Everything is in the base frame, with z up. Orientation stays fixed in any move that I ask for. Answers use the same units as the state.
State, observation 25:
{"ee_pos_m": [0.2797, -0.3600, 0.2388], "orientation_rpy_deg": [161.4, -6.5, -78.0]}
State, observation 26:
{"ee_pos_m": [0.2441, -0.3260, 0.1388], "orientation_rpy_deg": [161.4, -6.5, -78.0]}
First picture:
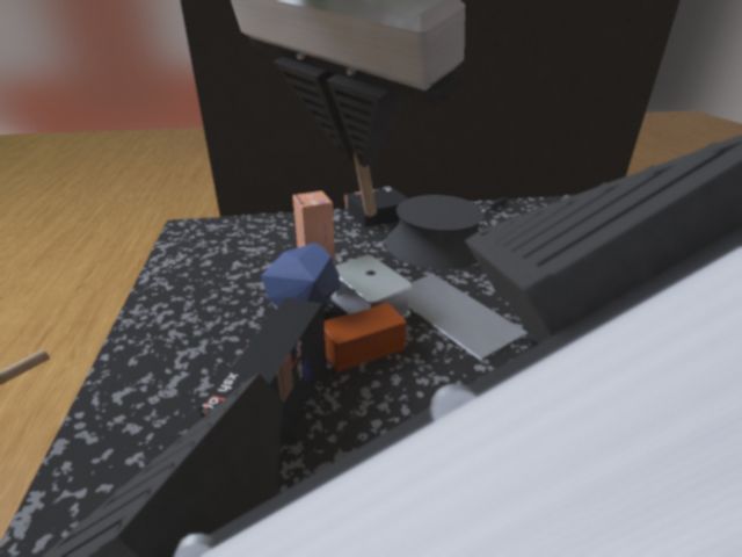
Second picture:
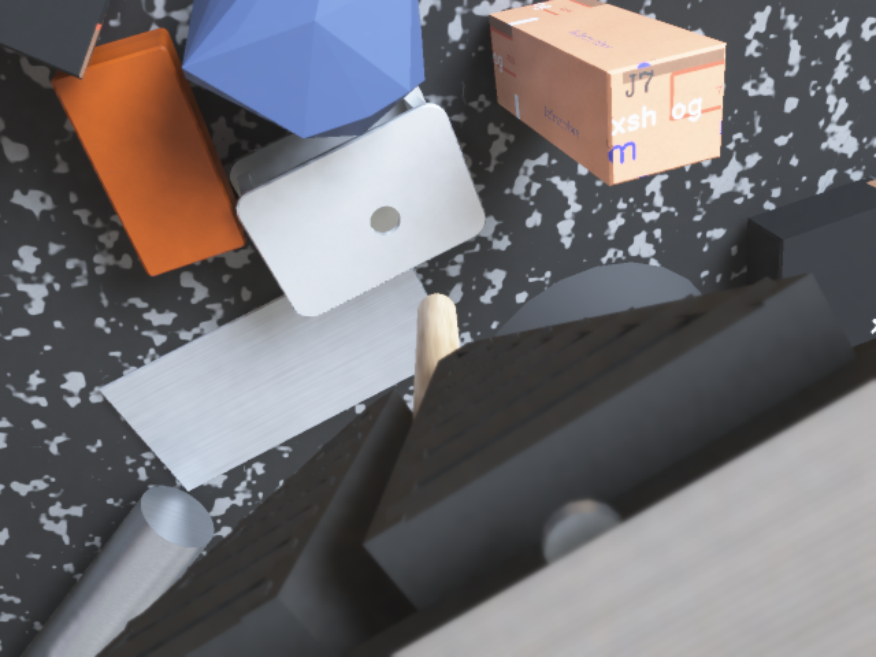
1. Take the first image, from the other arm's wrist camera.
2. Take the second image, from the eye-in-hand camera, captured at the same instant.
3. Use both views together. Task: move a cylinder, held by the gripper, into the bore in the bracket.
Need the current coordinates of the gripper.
[0.2441, -0.3260, 0.1388]
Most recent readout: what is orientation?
[161.4, -6.5, -78.0]
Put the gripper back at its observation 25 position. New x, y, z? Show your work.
Now at [0.2441, -0.3260, 0.1388]
Move by [0.0356, -0.0340, 0.1000]
x: 0.2441 + 0.0356 = 0.2797
y: -0.3260 - 0.0340 = -0.3600
z: 0.1388 + 0.1000 = 0.2388
Answer: [0.2797, -0.3600, 0.2388]
